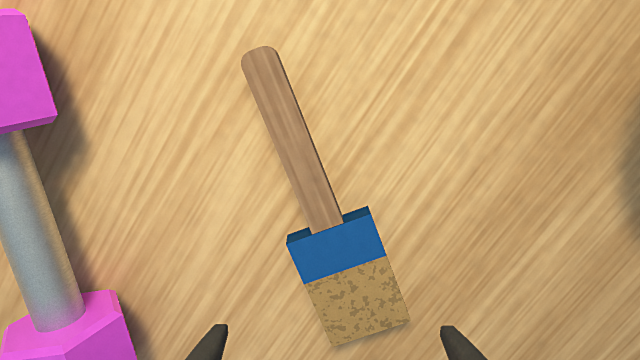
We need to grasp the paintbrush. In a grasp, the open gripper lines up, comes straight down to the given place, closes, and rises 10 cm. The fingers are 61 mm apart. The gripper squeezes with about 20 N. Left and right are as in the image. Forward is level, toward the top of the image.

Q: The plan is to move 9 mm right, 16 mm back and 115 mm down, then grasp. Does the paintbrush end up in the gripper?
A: Yes
